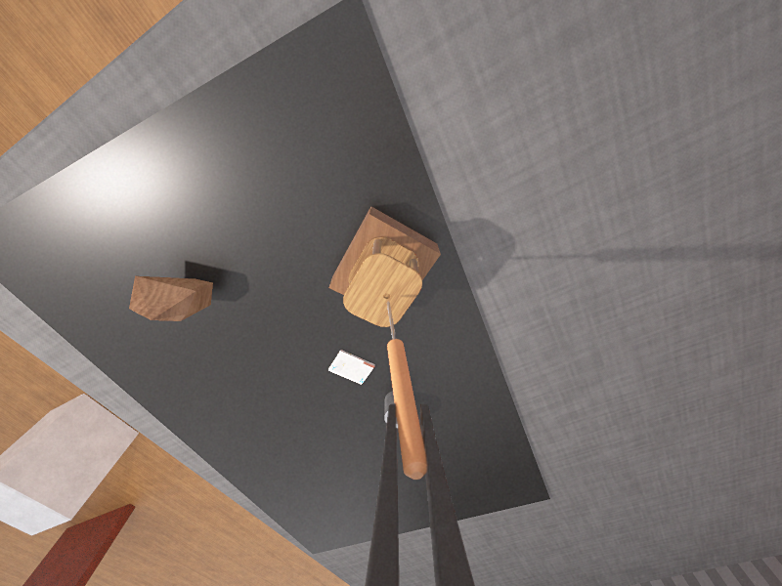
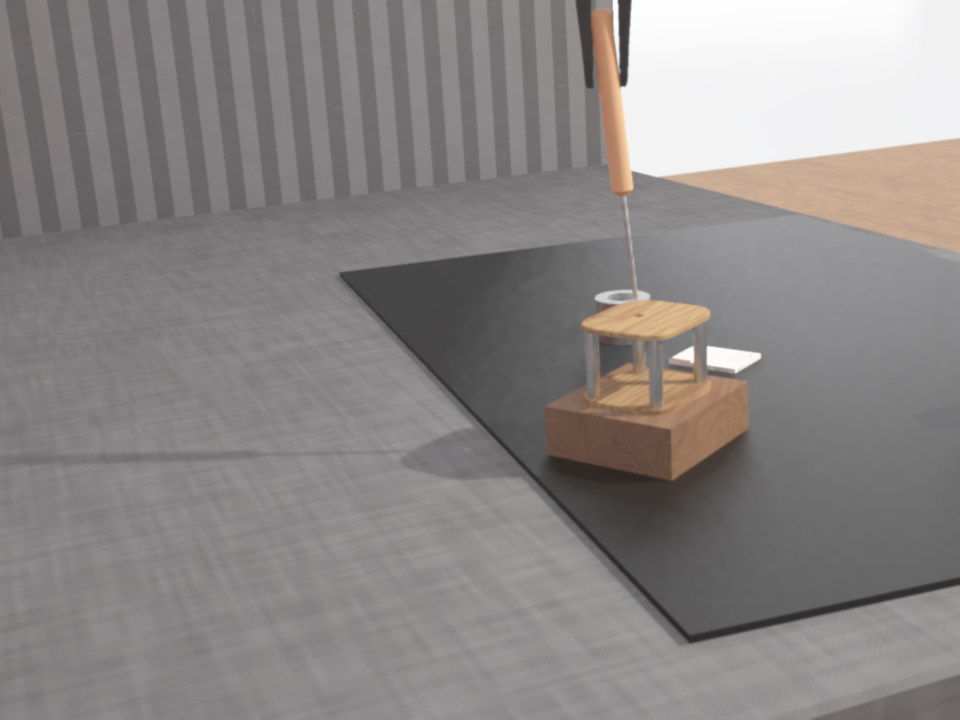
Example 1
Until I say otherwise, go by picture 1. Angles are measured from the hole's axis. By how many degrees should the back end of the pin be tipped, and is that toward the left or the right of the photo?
5.2°, toward the left.
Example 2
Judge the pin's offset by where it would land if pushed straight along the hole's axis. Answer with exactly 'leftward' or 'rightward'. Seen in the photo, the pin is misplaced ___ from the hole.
rightward
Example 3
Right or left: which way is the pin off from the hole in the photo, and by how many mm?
Right, 0.6 mm
